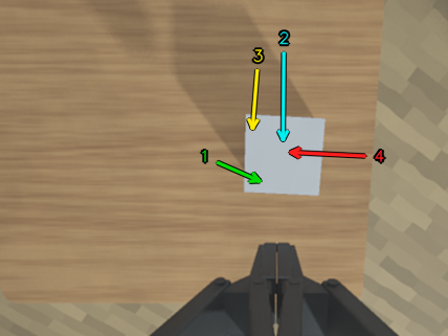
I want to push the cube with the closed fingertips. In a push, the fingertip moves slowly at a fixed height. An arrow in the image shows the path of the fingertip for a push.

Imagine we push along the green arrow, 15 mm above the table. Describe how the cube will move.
It slides, and turns counterclockwise by about 30° (seen from above).

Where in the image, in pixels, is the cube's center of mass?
(282, 152)

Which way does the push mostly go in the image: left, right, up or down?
right

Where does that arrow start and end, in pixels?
From (217, 162) to (259, 180)
